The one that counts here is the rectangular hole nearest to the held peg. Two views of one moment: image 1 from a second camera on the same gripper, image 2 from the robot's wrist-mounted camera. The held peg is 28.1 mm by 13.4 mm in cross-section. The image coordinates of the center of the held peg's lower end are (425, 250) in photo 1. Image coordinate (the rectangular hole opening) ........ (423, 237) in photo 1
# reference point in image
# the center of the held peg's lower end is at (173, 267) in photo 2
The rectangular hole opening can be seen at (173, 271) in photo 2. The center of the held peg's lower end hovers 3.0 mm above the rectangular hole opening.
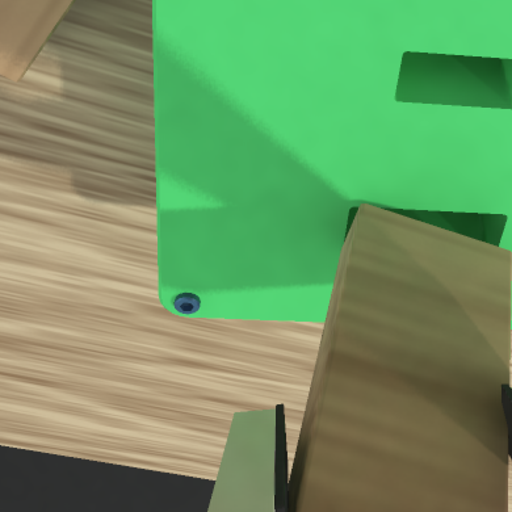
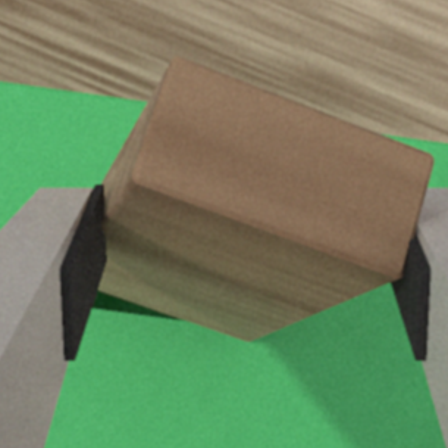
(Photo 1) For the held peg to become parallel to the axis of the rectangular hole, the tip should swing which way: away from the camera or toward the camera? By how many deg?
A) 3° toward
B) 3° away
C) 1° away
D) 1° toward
A

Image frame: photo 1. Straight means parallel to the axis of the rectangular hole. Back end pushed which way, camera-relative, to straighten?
Away from the camera.

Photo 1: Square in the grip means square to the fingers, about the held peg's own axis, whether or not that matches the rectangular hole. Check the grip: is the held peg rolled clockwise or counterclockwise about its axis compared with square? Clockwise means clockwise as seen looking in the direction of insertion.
Clockwise

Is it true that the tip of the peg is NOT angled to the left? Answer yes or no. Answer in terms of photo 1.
yes

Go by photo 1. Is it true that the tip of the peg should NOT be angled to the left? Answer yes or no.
no

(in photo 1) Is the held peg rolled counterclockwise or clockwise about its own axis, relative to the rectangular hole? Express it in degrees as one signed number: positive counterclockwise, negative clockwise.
-10

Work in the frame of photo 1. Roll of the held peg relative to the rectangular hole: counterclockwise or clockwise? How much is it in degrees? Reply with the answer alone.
Clockwise, 10°

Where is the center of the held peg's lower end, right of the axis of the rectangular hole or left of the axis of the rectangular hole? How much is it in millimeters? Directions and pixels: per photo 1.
0.0 mm

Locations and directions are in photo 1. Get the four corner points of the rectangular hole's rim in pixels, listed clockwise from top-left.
(349, 206), (508, 214), (492, 267), (341, 260)

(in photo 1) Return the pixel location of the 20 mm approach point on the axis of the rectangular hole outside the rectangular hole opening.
(436, 325)

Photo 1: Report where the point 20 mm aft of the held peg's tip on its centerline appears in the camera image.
(414, 337)

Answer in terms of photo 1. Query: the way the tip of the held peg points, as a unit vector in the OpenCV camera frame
[0.15, -0.61, 0.78]

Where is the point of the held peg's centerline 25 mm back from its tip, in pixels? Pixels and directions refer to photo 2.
(211, 234)

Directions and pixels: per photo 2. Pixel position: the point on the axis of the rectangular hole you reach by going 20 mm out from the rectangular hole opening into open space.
(172, 241)

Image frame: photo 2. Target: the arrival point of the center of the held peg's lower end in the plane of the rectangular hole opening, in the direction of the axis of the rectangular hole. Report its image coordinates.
(173, 271)

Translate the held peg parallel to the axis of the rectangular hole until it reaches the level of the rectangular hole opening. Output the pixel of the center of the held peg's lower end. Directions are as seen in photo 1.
(423, 237)
